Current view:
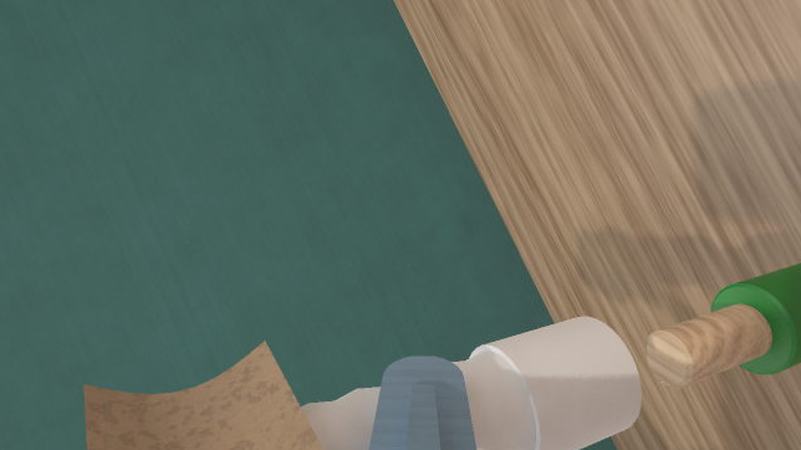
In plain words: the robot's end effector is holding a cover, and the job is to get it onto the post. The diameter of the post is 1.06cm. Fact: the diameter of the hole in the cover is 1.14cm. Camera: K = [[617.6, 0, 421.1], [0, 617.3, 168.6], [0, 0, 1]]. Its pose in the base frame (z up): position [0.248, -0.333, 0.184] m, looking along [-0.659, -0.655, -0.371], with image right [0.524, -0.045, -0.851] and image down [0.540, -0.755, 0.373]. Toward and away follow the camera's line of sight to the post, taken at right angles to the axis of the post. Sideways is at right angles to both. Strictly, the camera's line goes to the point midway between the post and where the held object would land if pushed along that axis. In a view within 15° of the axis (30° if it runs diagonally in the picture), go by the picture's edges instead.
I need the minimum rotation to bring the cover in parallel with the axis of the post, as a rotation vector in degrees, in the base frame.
[0, 0, 0]

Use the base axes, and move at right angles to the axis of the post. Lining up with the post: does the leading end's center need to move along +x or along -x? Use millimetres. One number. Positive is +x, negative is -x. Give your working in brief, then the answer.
Move toward the bottom of the picture ≈ 1.9 mm, along [0.89, -0.42, 0.20]
Move to the far side ≈ -2.2 mm, along [-0.45, -0.87, 0.20]
x: 1.9 × 0.89 + -2.2 × -0.45 = 2.7 mm
Answer: 2.7

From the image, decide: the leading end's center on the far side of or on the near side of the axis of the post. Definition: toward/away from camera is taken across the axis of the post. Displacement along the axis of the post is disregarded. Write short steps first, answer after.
Leading end at (598, 372), post at (665, 360)
Gap along the axis ≈ 13.7 mm
Pushed straight on, it lands at (652, 352)
Its miss has a component of 8.6 px to the far side
Scale that way ≈ 3.86 px/mm
Offset = 8.6 / 3.86 = 2.2 mm
Answer: far side

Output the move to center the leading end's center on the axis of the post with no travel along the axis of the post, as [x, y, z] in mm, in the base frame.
[2.7, 1.1, -0.1]
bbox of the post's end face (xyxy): [645, 335, 686, 385]
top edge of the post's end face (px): (654, 336)
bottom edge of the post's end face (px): (677, 384)
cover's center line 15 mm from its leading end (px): (531, 396)
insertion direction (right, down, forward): [0.87, -0.11, 0.47]
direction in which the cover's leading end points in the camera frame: [0.87, -0.11, 0.47]
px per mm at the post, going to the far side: 3.9
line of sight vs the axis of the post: 46°
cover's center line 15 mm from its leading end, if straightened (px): (531, 396)
